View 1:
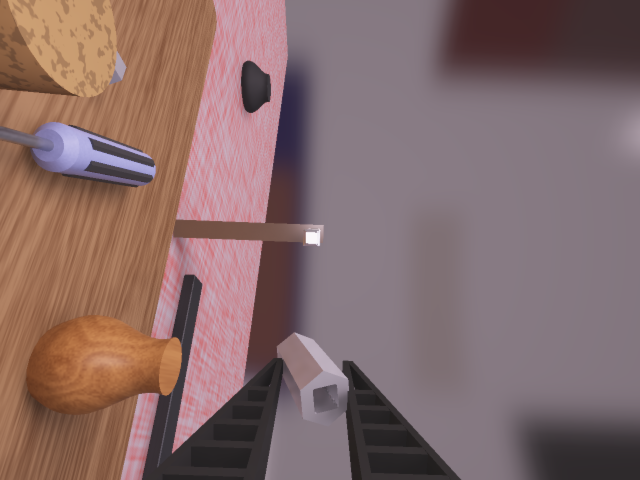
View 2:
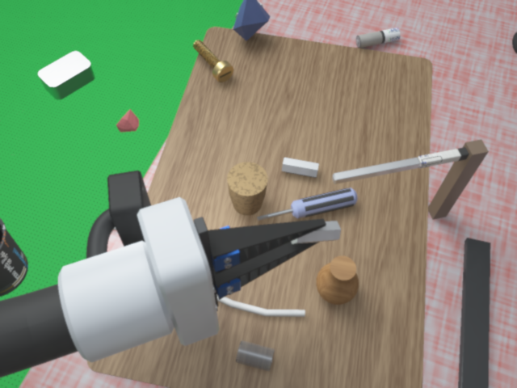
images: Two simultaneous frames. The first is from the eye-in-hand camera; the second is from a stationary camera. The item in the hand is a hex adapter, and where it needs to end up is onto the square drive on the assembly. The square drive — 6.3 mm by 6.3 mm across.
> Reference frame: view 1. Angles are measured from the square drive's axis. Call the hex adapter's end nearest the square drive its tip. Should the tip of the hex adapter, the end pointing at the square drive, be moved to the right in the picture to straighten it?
Yes
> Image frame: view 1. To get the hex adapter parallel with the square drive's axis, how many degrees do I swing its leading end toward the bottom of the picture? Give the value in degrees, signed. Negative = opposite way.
1.1
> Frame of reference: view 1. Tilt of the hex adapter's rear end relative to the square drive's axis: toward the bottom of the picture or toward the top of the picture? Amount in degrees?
1.1 degrees down
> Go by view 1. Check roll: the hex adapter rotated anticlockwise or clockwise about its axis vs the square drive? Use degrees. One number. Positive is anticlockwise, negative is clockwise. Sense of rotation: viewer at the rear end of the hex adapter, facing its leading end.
7.5
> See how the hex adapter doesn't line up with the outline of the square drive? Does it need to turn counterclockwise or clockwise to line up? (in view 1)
clockwise
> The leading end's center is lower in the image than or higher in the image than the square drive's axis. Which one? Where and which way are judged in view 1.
Lower
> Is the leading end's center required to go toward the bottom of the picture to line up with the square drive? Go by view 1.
No
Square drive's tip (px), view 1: (311, 237)
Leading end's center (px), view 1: (295, 353)
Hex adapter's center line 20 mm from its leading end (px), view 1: (311, 376)
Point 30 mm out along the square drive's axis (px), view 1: (309, 240)
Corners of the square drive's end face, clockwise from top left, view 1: (304, 230), (318, 231), (317, 245), (304, 244)
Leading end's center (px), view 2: (335, 230)
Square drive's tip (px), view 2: (333, 179)
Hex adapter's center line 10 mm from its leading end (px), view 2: (323, 231)
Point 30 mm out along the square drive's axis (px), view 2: (295, 186)
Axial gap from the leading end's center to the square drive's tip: 10.6 mm
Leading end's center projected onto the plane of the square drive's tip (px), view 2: (349, 227)
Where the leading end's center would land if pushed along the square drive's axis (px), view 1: (297, 343)
